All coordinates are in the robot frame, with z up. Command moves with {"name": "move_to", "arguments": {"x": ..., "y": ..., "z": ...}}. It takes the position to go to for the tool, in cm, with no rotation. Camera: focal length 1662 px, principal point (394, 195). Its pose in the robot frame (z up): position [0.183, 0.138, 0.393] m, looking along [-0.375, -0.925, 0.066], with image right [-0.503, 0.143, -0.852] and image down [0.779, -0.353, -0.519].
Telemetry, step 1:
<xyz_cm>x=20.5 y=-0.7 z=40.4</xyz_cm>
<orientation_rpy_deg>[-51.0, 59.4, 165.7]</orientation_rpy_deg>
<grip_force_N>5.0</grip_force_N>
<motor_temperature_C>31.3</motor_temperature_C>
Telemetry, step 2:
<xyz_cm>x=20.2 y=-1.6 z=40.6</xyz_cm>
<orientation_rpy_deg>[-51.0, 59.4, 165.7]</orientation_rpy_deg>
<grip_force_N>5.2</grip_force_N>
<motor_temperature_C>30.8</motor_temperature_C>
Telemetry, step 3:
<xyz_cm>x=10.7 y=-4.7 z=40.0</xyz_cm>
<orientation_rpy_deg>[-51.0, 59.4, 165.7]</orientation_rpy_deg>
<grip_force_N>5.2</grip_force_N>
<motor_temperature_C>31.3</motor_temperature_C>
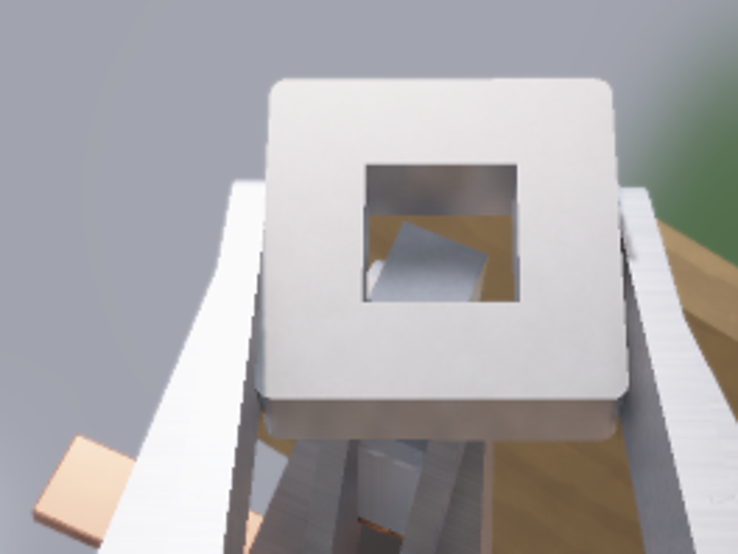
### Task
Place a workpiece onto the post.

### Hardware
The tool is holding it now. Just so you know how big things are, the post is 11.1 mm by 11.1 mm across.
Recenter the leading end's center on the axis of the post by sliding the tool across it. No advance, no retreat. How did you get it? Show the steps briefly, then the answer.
Now at x=10.7 y=-4.7 z=40.0
Move by x=-0.2 y=0.0 z=0.2
x: 10.7 - 0.2 = 10.5
y: -4.7 + 0.0 = -4.7
z: 40.0 + 0.2 = 40.2
So: {"name": "move_to", "arguments": {"x": 10.5, "y": -4.7, "z": 40.2}}
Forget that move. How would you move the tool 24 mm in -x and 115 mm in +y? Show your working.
Now at x=10.7 y=-4.7 z=40.0
Move by x=-2.4 y=11.5 z=0.0
x: 10.7 - 2.4 = 8.3
y: -4.7 + 11.5 = 6.8
z: 40.0 + 0.0 = 40.0
So: {"name": "move_to", "arguments": {"x": 8.3, "y": 6.8, "z": 40.0}}
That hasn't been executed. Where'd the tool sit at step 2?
x=20.2 y=-1.6 z=40.6
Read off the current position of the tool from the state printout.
x=10.7 y=-4.7 z=40.0
